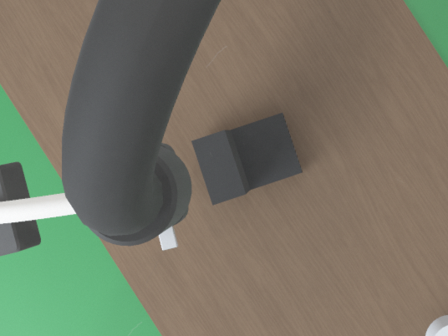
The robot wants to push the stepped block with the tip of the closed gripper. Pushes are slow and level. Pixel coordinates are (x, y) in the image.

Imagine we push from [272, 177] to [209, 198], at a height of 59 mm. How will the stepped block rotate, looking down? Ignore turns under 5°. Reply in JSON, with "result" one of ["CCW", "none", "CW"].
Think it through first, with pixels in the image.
In the image, it goes mostly left.
The center of mass is at [233, 162].
The push's line passes below the center of mass.
Pushing left, below the center of mass, turns it clockwise.
Answer: {"result": "CW"}
